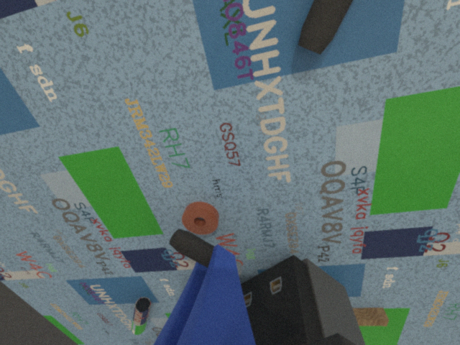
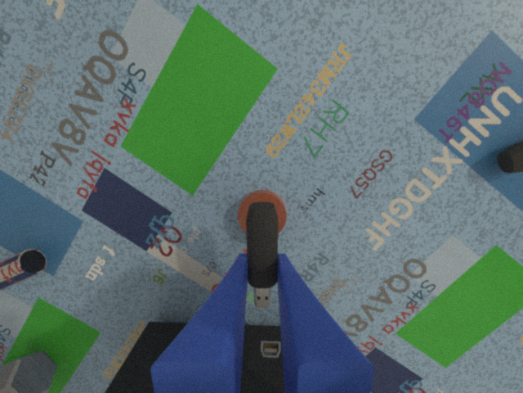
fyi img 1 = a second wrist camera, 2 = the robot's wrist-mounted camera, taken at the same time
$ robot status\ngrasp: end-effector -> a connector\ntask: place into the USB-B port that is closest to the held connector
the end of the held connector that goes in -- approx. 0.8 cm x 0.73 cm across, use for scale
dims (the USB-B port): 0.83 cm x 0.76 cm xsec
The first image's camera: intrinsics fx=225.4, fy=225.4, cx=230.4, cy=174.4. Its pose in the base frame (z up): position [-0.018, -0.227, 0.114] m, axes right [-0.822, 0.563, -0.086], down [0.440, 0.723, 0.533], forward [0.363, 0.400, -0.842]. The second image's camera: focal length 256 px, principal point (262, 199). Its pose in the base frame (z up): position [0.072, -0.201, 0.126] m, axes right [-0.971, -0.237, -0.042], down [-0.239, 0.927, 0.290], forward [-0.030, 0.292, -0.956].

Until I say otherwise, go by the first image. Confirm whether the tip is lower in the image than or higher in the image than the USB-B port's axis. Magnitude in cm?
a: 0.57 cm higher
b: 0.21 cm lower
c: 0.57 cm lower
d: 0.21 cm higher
c
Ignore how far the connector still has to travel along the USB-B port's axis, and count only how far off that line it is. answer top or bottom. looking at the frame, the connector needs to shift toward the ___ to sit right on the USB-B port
top
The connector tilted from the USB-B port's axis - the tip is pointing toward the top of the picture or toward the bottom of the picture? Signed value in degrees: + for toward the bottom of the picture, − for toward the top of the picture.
-3
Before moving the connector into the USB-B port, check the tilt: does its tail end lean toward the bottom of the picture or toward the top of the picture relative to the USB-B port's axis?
down
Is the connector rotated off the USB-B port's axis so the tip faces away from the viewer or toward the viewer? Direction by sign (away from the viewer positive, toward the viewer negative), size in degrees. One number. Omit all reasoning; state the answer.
+2
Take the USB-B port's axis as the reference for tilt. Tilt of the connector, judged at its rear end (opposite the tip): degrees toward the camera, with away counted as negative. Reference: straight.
2°
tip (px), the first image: (237, 271)
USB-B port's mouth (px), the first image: (275, 285)
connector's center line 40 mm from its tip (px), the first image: (186, 243)
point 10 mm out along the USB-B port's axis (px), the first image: (265, 279)
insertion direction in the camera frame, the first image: [0.74, 0.60, 0.30]
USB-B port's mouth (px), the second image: (270, 349)
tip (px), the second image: (262, 302)
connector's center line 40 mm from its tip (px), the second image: (262, 224)
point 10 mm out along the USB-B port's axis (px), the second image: (270, 333)
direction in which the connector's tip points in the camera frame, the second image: [0.01, 0.94, 0.35]
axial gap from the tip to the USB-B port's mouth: 3.17 cm
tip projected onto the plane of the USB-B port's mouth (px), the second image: (262, 355)
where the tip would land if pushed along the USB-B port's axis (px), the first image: (272, 293)
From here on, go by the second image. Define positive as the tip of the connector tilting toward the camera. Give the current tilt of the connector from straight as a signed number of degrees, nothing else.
-3
